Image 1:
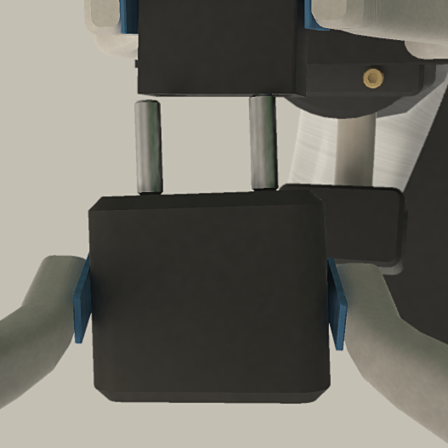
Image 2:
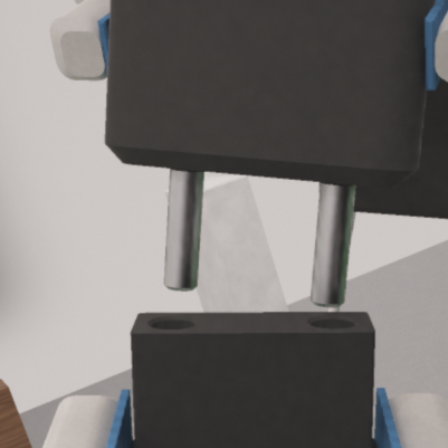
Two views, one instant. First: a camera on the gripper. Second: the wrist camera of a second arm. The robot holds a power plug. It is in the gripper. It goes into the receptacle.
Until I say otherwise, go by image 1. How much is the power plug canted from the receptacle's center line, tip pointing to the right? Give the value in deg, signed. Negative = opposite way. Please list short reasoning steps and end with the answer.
Tip at (204, 97)
30 mm back along its center line: (210, 281)
If it were straight, that would be at (200, 279)
The difference has a component of 10.0 px to the right
At about 6.05 px/mm, that's 10.0 / 6.05 = 1.7 mm
Its rear end leans asin(1.7 / 30) = 3° that way, so its tip points to the left
=> -3

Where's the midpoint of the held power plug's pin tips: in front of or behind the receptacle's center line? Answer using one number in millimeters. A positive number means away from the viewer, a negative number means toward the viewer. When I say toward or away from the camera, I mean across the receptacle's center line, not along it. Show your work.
Image 1: tip at (204, 97), receptacle at (221, 95)
Image 2: tip at (252, 296), receptacle at (253, 322)
Let g be the gap along the axis, d the offset away from image 1's camera, and s the offset to the right in image 1
s ≈ -2.9 mm
In image 1 it looks 0.5 mm out along the axis: 1.0 g + 0.06 d = 0.5
In image 2 it looks 0.0 mm across the axis (right is positive): -0.33 d + 0.94 s = 0.0
Solving: g = 1.0 mm, d = -8.3 mm
=> -8.3

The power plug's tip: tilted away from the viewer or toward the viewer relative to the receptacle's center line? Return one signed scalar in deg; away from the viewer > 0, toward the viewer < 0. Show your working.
If it were straight, the power plug would be seen about 87° from end-on
It's seen about 82° from end-on
Its rear end leans 87 - 82 = 5° toward the viewer, so its tip points away from the viewer
=> 5

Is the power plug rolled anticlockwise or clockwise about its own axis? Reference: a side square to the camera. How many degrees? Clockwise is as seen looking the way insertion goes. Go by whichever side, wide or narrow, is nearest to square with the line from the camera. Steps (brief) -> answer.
Across its tip, its midline runs from (135, 101) to (274, 94)
Square to the camera, that would run from (133, 100) to (274, 95)
So it's rolled about 9° anticlockwise
=> anticlockwise, 9°

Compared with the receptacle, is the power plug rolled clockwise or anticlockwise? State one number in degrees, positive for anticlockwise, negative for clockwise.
-11

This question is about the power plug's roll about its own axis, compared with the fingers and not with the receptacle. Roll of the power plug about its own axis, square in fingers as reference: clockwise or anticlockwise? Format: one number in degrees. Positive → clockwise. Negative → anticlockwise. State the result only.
-8
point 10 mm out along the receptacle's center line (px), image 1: (219, 153)
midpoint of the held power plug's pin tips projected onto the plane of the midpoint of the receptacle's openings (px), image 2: (252, 303)
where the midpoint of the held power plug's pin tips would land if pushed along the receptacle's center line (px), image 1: (204, 92)

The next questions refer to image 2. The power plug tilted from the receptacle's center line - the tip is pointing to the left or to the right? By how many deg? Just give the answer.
left, 4°

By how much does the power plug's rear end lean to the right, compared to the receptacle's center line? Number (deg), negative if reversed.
4

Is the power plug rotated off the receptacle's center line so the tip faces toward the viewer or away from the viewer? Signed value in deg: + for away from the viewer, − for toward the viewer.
-3
